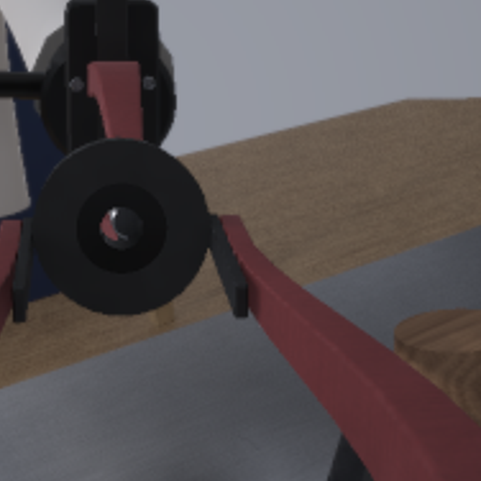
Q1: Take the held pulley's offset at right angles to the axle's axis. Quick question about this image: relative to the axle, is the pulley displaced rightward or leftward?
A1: It's displaced leftward.

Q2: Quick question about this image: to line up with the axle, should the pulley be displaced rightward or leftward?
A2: It should be displaced rightward.
